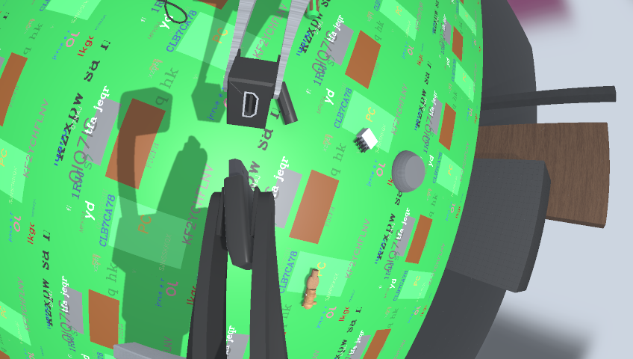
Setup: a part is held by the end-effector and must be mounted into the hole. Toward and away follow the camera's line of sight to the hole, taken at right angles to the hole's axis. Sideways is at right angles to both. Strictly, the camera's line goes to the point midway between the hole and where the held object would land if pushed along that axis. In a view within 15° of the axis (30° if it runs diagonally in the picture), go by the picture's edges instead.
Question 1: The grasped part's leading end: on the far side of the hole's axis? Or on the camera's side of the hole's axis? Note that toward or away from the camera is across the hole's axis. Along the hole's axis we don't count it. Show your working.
Leading end at (239, 167), hole at (250, 105)
Gap along the axis ≈ 31.0 mm
Pushed straight in, it lands at (249, 113)
Its miss has a component of 8.0 px away from the camera
Scale that way ≈ 1.47 px/mm
Offset = 8.0 / 1.47 = 5.4 mm
=> Far side
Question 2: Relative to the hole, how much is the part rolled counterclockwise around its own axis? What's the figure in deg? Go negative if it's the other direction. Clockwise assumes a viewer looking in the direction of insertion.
21
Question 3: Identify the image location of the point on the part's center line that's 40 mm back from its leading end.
(247, 265)
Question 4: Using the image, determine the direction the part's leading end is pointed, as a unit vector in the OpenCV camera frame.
[-0.19, -0.86, 0.47]
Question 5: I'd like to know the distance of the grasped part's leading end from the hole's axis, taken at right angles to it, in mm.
5.4 mm
